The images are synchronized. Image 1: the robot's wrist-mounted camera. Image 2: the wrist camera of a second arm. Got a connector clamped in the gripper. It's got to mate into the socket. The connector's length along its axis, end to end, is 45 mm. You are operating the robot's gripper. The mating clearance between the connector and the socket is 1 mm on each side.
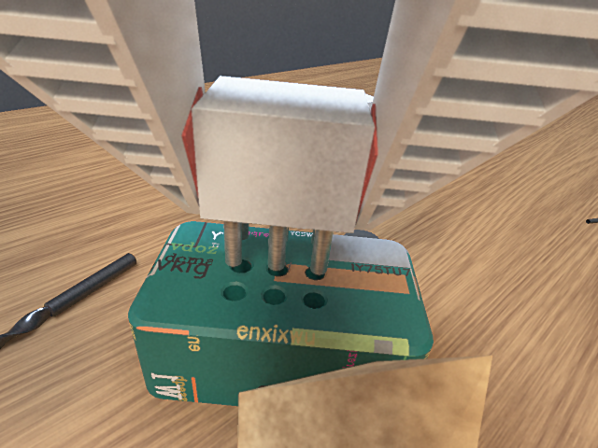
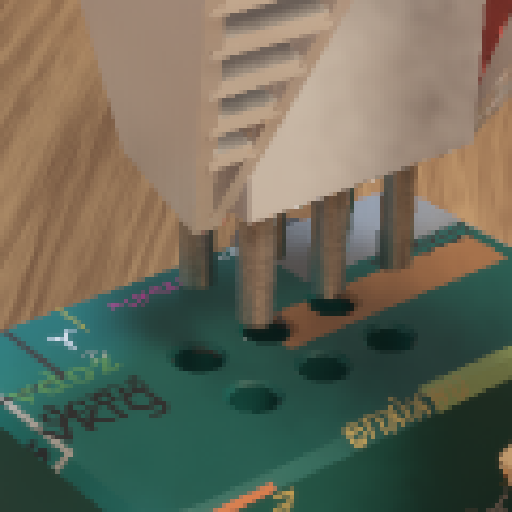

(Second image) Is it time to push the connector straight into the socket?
Yes. It's lined up and straight, so slide it straight in.
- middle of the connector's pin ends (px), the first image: [278, 251]
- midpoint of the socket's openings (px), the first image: [276, 280]
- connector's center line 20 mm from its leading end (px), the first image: [282, 192]
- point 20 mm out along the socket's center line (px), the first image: [279, 229]
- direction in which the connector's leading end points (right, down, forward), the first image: [-0.08, 0.82, 0.57]
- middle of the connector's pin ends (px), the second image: [297, 270]
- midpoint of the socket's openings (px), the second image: [295, 346]
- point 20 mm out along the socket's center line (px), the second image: [299, 216]
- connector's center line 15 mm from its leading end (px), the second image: [300, 168]
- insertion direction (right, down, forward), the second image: [-0.06, 0.84, 0.55]
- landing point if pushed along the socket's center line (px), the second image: [294, 346]
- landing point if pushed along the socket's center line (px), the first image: [276, 280]
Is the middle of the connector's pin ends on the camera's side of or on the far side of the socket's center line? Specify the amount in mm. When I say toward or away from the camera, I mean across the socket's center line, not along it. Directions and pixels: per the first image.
0.1 mm to the far side
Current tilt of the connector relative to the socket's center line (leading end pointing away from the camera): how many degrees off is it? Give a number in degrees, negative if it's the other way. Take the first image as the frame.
-0.3
